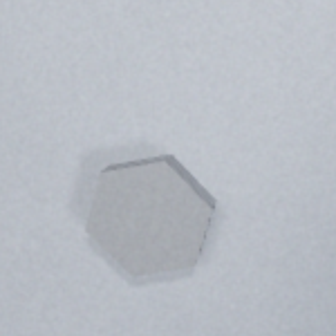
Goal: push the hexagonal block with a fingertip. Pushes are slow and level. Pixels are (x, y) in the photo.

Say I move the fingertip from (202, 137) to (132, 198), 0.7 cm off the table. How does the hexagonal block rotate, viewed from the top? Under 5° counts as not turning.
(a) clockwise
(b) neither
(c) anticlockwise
c
